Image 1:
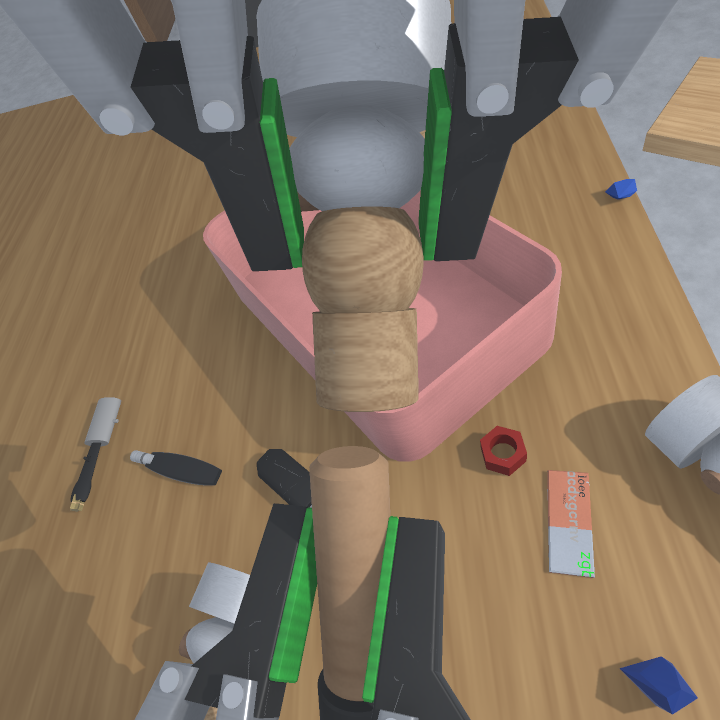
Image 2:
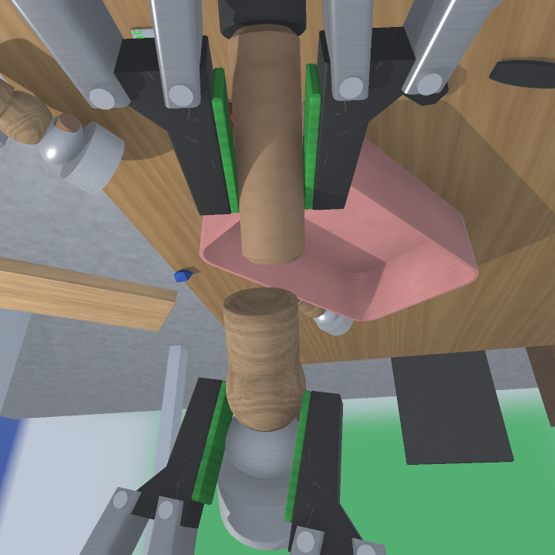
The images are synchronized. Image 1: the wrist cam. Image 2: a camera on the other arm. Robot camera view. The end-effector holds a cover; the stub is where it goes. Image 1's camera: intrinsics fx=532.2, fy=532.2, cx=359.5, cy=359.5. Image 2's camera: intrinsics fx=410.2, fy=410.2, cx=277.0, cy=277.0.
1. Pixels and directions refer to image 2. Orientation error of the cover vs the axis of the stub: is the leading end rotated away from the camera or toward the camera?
Toward

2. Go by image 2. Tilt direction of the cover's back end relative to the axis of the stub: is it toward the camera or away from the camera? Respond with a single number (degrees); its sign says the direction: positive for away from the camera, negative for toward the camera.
+2.8

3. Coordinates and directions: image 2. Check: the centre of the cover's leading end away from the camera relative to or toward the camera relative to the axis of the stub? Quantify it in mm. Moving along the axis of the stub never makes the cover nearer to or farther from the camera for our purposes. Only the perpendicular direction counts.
Away, 2 mm

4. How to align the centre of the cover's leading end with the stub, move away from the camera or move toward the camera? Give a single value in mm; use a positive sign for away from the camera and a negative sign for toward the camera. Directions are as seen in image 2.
-2

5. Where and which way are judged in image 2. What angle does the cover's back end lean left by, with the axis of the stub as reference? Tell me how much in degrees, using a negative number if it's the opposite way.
-0.3
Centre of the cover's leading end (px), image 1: [367, 400]
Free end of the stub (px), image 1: [348, 456]
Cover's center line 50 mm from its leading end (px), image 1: [359, 165]
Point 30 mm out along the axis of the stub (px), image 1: [341, 324]
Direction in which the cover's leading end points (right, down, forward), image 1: [0.04, 0.99, 0.13]
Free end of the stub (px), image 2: [274, 258]
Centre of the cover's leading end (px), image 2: [260, 300]
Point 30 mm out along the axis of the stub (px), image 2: [278, 353]
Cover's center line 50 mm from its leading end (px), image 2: [269, 436]
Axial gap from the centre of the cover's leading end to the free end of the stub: 13 mm
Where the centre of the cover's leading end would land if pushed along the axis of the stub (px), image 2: [257, 258]
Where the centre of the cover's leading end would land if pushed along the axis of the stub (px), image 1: [370, 455]

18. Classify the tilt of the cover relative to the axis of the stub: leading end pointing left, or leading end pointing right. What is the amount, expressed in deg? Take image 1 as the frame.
Left, 0.7°

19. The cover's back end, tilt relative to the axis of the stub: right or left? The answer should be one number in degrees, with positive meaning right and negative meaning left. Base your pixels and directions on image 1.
+0.7
